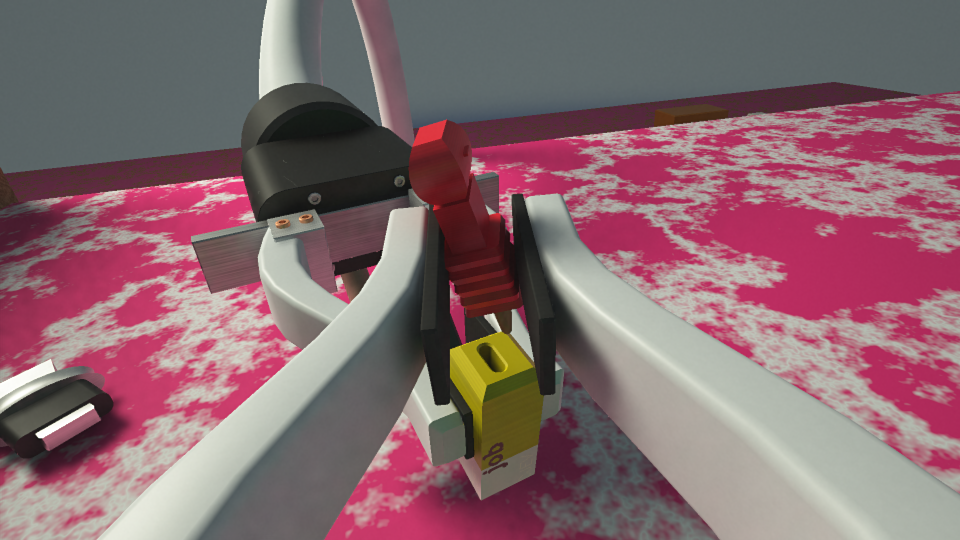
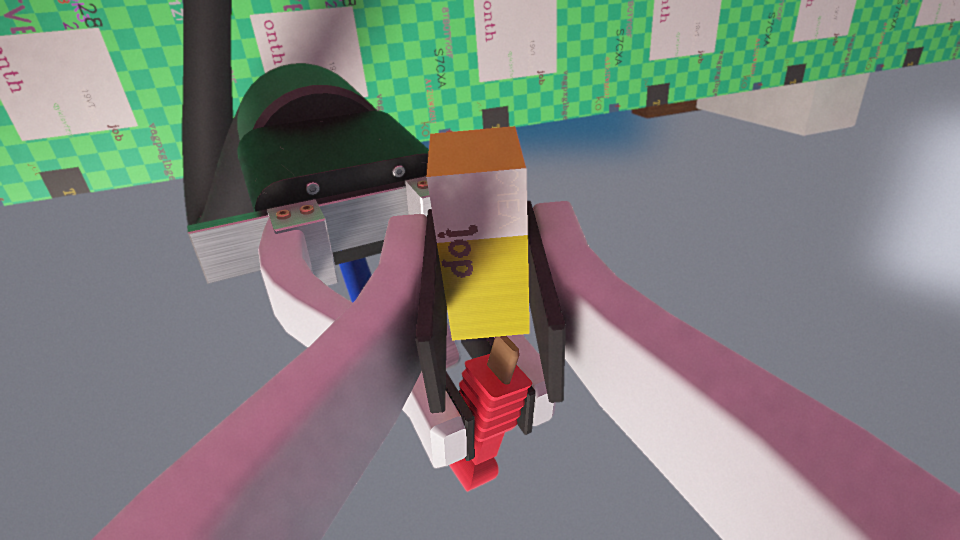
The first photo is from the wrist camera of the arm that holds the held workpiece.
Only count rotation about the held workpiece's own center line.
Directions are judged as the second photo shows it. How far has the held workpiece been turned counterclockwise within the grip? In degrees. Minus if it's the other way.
+7
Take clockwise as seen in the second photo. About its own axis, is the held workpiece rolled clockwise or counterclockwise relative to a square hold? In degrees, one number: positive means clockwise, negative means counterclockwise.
-7
